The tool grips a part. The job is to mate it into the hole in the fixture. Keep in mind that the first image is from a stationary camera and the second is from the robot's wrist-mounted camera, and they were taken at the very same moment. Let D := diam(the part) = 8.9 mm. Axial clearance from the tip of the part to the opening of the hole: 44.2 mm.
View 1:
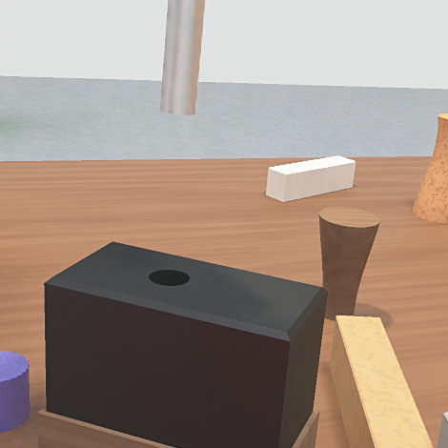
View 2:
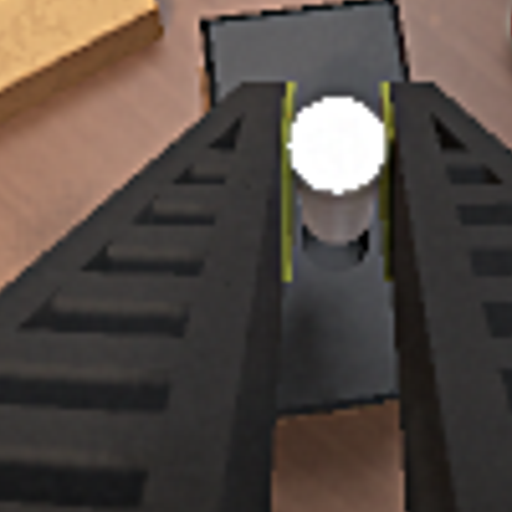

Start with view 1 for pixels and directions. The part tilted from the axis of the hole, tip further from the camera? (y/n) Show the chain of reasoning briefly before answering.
If it were straight, the part would be seen about 78° from end-on
It's seen about 81° from end-on
Its top leans 81 - 78 = 3° further from the camera, so its tip points nearer to the camera
=> no

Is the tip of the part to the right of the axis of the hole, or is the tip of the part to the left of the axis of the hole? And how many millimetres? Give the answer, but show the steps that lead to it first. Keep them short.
Tip at (177, 111), hole at (169, 277)
Gap along the axis ≈ 44.2 mm
Pushed straight in, it lands at (170, 273)
Its miss has a component of 0.8 px to the right
Scale that way ≈ 3.75 px/mm
Offset = 0.8 / 3.75 = 0.2 mm
=> 0.2 mm right

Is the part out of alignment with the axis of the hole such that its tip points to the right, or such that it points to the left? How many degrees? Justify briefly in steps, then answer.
Tip at (177, 111)
20 mm back along its center line: (184, 29)
If it were straight, that would be at (181, 29)
The difference has a component of 3.0 px to the right
At about 4.18 px/mm, that's 3.0 / 4.18 = 0.7 mm
Its top leans asin(0.7 / 20) = 2° that way, so its tip points to the left
=> 2° left

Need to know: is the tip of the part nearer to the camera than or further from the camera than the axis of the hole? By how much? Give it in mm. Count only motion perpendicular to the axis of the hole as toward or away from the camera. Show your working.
Tip at (177, 111), hole at (169, 277)
Gap along the axis ≈ 44.2 mm
Pushed straight in, it lands at (170, 273)
Its miss has a component of 4.1 px further from the camera
Scale that way ≈ 1.46 px/mm
Offset = 4.1 / 1.46 = 2.8 mm
=> 2.8 mm further

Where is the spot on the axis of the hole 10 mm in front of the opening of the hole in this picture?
(170, 242)

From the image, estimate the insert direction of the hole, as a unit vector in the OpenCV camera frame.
[-0.10, 0.92, 0.37]

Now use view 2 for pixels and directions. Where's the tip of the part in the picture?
(337, 209)

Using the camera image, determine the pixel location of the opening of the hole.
(335, 238)

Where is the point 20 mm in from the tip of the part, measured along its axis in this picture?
(337, 184)

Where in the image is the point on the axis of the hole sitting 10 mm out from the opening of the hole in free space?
(339, 231)

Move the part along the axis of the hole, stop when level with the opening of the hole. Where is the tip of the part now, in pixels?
(320, 247)
